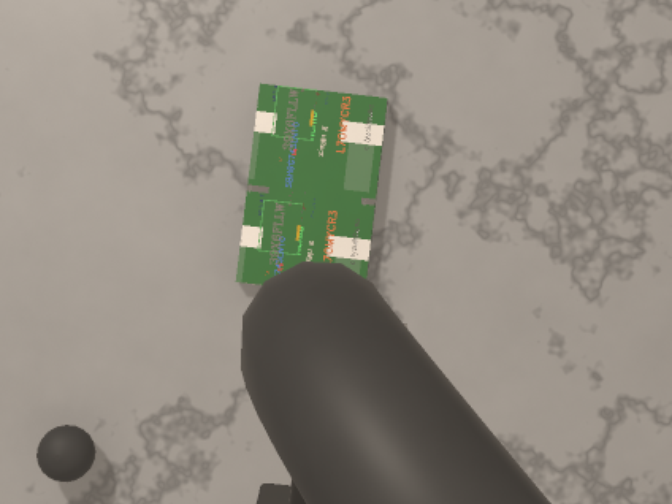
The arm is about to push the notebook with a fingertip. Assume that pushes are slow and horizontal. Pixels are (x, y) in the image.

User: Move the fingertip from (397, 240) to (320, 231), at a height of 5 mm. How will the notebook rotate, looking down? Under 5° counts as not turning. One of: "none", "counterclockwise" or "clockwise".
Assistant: clockwise
